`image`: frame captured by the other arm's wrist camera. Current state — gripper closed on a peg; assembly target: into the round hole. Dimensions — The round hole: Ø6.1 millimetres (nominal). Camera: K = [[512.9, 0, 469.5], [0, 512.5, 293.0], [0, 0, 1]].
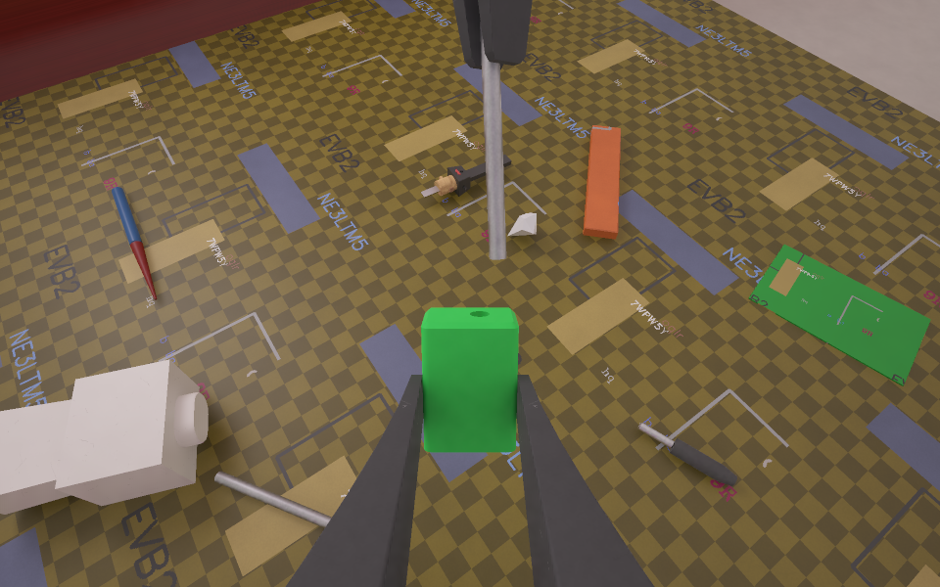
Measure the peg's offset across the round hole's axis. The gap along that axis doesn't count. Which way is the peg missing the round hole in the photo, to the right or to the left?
It's missing it to the right.

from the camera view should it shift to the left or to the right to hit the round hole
to the left

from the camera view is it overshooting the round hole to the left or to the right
to the right

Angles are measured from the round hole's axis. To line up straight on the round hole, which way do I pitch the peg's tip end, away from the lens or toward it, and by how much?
Away from the lens, 3°

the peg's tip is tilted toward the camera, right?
yes

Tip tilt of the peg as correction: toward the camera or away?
As correction, the tip should be tilted 3° away from the camera.

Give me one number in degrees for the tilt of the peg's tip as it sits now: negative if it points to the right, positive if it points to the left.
-3°

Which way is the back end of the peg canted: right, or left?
It's canted left.

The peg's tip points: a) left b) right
b

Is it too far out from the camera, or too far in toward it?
Too far out from the camera, 5.1 mm.

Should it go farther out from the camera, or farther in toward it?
Farther in toward the camera, 5.1 mm.

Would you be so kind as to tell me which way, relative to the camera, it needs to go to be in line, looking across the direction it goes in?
Toward the camera
